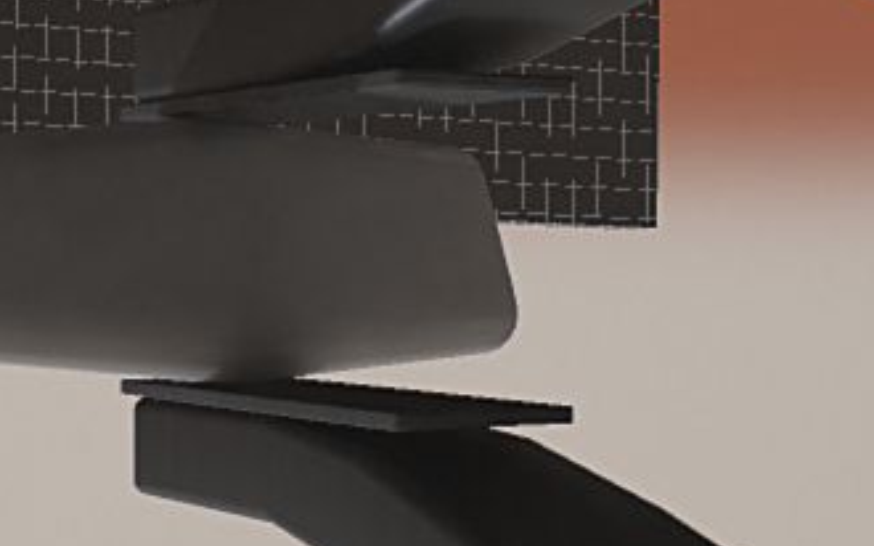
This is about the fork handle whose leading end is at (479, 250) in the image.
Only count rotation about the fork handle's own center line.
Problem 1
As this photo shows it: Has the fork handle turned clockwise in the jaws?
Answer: No
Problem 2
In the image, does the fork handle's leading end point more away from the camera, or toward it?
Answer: Away
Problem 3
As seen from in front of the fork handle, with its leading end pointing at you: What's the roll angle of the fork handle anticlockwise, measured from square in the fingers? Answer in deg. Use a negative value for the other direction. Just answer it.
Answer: -15
